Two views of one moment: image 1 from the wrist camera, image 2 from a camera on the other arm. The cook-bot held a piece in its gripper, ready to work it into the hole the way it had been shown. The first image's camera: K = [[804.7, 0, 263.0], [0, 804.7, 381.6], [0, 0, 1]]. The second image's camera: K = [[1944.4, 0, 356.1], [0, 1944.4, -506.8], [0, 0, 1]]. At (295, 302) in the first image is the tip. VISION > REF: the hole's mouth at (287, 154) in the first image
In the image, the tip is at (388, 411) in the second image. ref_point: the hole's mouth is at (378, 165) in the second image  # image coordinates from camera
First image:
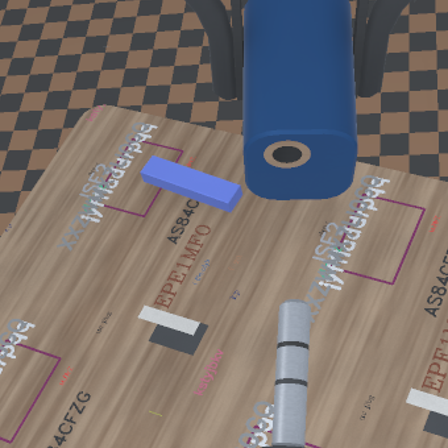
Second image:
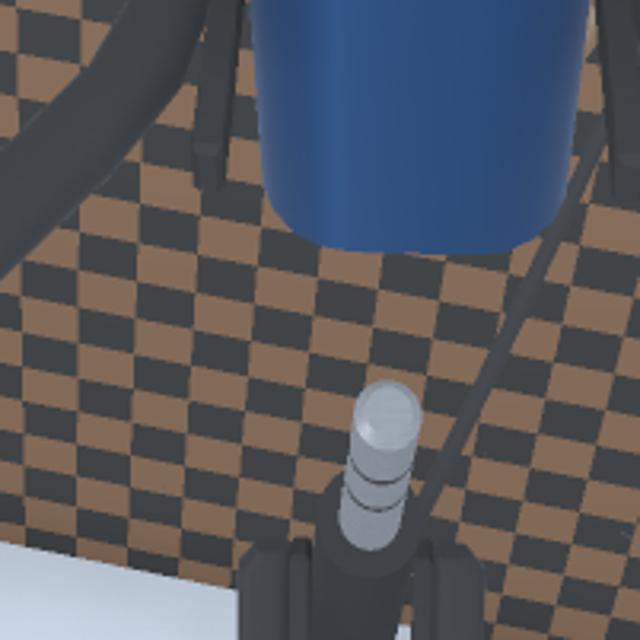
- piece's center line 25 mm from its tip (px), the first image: (289, 424)
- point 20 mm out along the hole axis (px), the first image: (288, 236)
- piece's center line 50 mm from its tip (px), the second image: (358, 580)
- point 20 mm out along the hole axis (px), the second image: (378, 285)
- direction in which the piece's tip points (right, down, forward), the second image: [0.06, -0.71, -0.70]
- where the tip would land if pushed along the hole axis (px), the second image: (391, 204)
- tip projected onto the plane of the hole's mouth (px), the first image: (292, 145)
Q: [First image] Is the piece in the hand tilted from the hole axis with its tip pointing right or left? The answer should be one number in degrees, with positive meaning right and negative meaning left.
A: 3.7
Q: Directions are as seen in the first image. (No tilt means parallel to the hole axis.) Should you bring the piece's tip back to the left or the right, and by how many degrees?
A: The left, 3.7°
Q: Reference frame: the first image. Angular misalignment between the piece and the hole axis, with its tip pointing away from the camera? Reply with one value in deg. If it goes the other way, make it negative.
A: -4.0
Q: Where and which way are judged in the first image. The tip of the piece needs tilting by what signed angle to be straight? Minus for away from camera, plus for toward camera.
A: -4.0°
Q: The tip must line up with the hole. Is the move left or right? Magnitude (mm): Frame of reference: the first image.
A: left, 1.2 mm
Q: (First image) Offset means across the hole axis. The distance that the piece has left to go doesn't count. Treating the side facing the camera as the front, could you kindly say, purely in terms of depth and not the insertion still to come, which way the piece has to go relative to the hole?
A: Toward the back
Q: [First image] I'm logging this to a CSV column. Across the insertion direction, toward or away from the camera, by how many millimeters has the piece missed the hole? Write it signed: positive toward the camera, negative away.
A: 3.4
